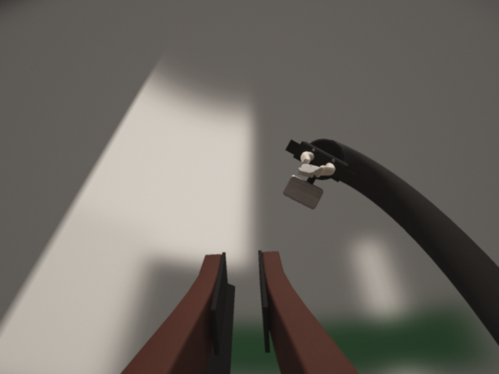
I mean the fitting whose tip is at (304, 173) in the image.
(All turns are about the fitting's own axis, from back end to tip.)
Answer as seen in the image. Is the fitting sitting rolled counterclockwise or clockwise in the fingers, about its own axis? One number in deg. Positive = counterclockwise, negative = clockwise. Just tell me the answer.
16
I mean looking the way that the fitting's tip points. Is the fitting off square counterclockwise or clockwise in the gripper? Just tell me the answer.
clockwise
